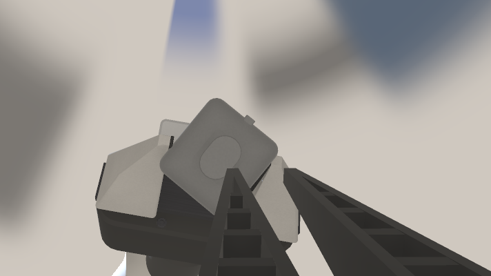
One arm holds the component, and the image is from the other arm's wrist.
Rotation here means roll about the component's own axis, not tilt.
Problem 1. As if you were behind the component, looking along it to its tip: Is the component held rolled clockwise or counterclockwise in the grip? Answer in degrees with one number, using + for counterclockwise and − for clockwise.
29
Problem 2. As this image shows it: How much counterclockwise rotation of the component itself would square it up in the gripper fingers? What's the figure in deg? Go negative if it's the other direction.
29
